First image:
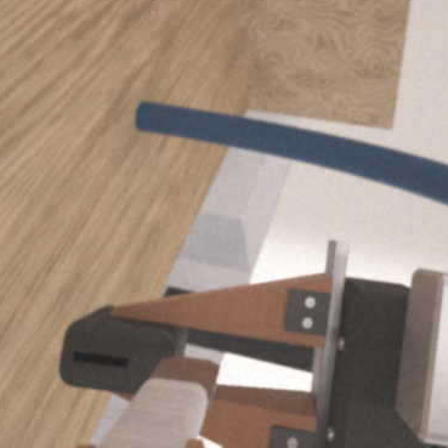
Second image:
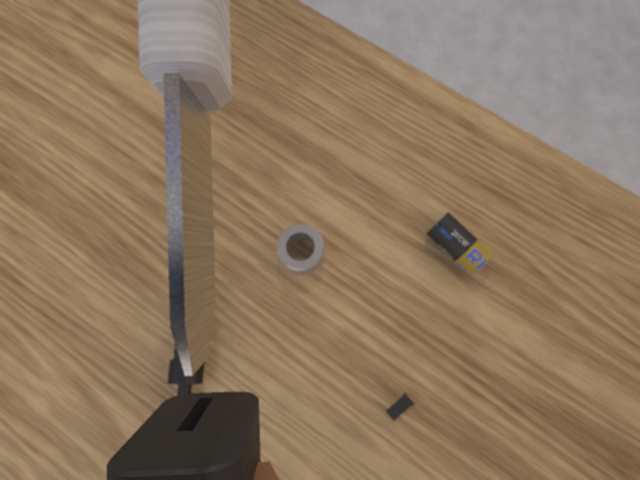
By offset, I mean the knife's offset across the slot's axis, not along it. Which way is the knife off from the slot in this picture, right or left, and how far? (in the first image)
Right, 39.5 mm
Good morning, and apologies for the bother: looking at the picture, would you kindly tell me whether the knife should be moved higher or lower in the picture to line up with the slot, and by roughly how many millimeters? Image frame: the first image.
Lower, by 5.1 mm
